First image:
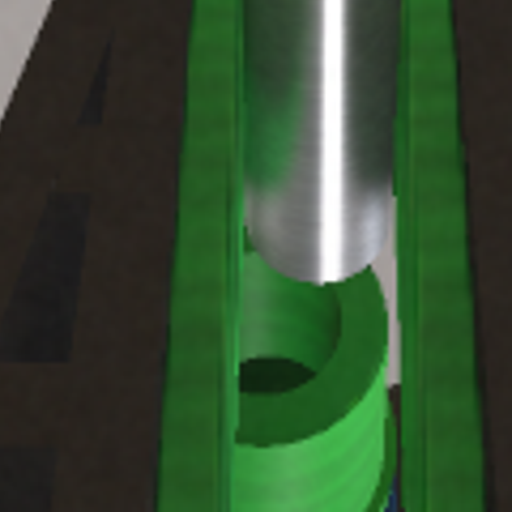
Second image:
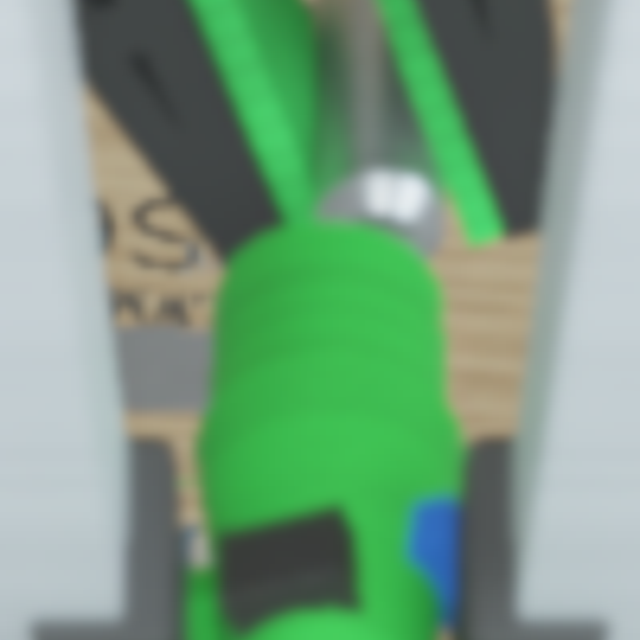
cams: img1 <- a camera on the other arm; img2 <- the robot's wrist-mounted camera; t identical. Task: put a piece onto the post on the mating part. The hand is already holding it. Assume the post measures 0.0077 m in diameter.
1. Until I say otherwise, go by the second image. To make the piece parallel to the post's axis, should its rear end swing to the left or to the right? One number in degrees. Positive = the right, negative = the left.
0
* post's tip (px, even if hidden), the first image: (318, 231)
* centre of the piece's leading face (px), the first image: (266, 321)
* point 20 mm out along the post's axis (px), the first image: (316, 444)
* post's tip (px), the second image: (380, 243)
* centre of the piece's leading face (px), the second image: (328, 309)
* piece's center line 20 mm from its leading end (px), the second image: (329, 568)
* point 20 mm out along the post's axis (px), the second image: (386, 490)
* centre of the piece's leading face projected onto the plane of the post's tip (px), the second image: (328, 239)
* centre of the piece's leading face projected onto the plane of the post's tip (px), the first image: (265, 253)
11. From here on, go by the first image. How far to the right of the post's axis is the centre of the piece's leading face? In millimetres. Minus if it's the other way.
-2.8
